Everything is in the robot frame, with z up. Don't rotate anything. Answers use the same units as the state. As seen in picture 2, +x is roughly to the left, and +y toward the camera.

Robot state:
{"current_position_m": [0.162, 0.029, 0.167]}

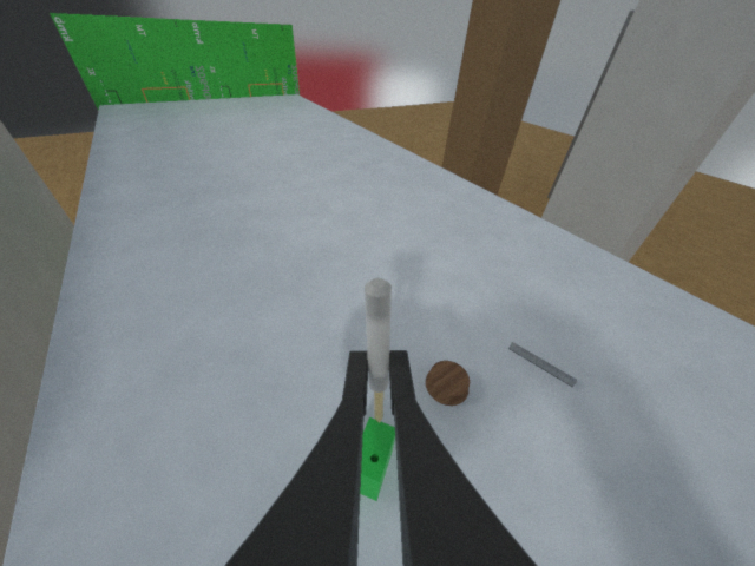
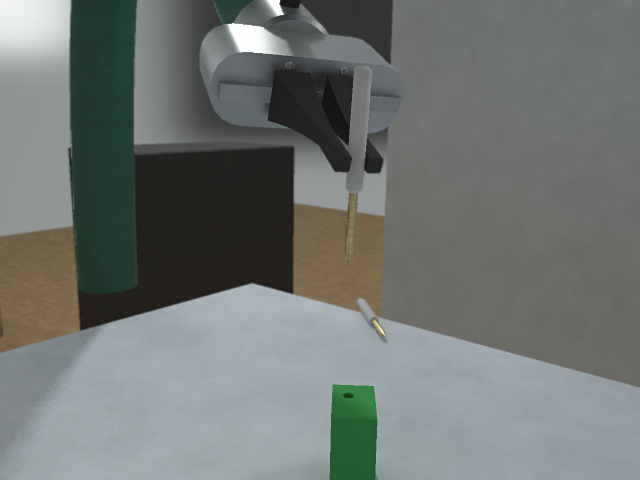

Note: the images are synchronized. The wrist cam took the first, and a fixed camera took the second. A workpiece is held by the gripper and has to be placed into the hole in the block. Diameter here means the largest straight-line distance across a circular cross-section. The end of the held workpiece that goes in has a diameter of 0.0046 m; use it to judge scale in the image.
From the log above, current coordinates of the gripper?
[0.162, 0.029, 0.167]
